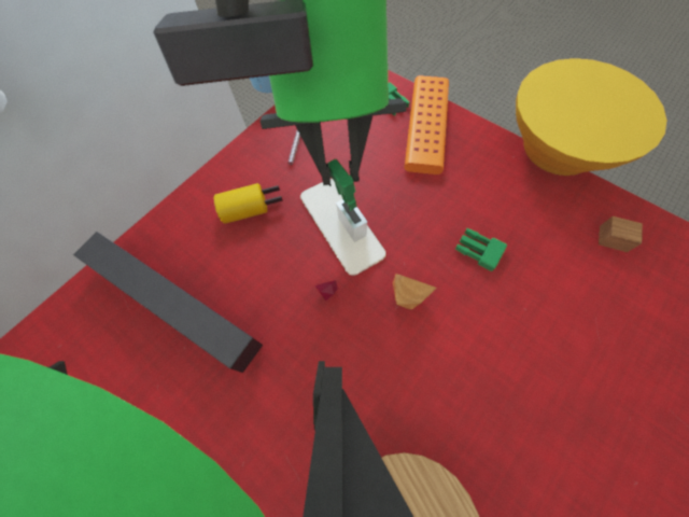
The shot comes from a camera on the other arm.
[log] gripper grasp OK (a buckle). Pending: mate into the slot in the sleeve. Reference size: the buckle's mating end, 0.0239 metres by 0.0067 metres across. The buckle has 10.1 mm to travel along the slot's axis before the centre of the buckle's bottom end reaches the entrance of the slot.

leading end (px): (347, 200)
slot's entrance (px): (351, 212)
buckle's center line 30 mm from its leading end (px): (341, 178)
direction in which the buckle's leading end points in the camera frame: [0.15, 0.38, 0.91]
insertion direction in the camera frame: [0.04, 0.39, 0.92]
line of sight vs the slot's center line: 32°
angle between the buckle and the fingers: 31°
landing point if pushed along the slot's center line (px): (347, 206)
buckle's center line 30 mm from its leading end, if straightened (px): (345, 177)
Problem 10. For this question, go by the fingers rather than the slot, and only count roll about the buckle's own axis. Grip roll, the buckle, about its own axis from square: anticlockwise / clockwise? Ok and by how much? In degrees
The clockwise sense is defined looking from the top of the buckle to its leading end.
anticlockwise, 23°
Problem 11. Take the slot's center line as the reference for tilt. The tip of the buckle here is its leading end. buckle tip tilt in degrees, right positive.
7
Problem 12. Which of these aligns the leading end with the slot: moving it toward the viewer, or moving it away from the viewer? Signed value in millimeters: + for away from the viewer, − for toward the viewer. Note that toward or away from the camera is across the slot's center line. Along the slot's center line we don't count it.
-5.7
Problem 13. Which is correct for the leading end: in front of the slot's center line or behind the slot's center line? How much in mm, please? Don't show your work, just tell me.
behind, 5.7 mm
